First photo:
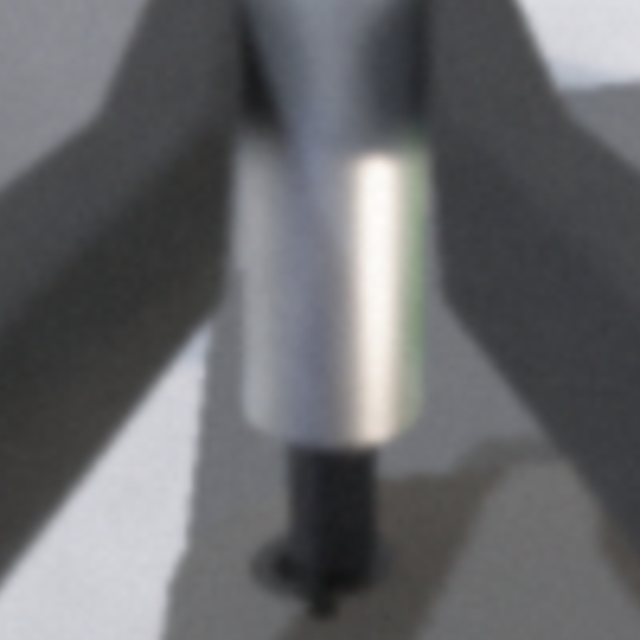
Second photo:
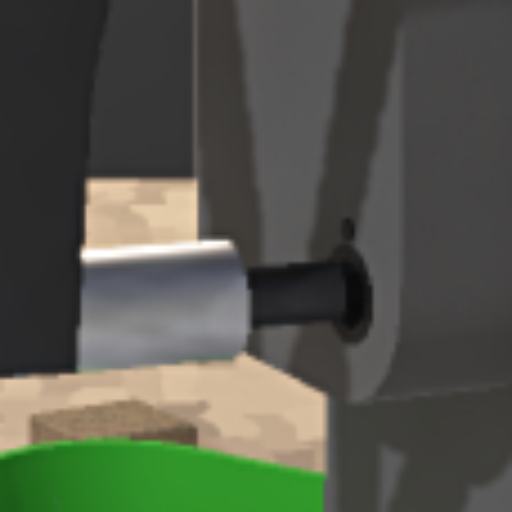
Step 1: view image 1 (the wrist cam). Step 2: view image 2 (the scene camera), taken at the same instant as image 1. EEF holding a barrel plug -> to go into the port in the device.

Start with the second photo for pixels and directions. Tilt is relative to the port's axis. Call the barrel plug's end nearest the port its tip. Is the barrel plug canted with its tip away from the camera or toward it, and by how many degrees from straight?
Tip toward the camera, 5°
